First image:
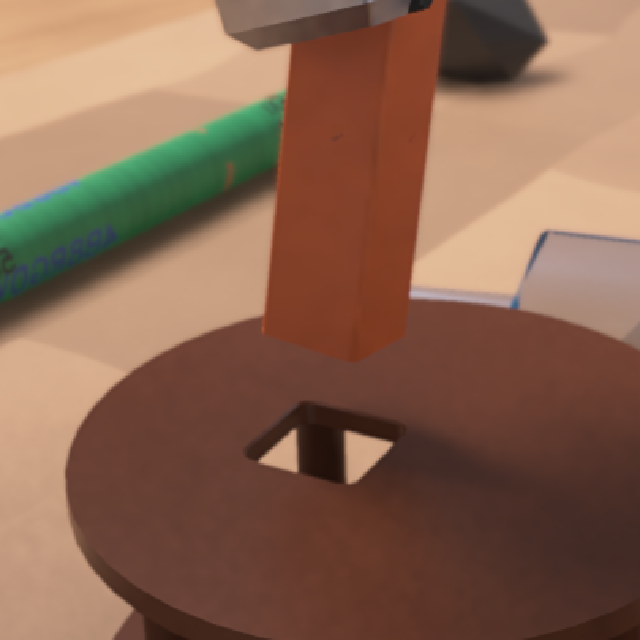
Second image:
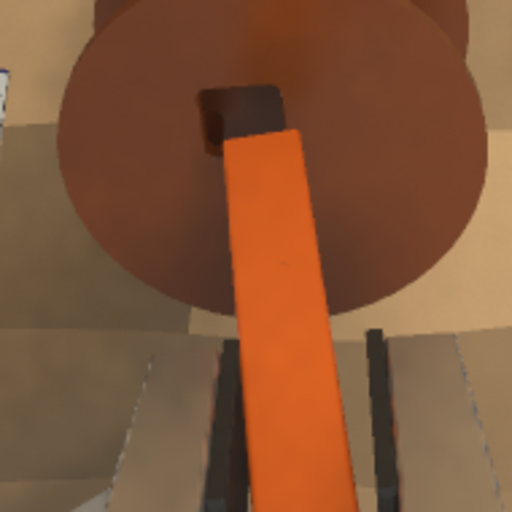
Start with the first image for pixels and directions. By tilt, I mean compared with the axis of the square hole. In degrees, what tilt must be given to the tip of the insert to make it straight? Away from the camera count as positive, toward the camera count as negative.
+5.0°
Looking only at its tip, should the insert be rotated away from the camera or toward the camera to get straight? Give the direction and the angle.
Away from the camera, 5.0°
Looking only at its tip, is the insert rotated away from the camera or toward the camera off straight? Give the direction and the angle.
Toward the camera, 5.0°
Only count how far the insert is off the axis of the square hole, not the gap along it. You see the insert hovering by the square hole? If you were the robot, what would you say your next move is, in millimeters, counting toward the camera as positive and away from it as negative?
+3.2 mm
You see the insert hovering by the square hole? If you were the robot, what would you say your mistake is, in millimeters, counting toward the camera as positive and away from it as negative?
-3.2 mm
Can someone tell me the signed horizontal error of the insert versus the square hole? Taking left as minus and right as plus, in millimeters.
+1.1 mm
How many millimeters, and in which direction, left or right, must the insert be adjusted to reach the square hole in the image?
1.1 mm, left
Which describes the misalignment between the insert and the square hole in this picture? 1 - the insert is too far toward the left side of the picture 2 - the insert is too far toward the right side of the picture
2
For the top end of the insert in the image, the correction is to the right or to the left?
left
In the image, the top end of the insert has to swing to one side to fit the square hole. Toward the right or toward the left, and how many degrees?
Toward the left, 7.9°
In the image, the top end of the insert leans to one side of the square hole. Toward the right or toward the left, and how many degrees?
Toward the right, 7.9°
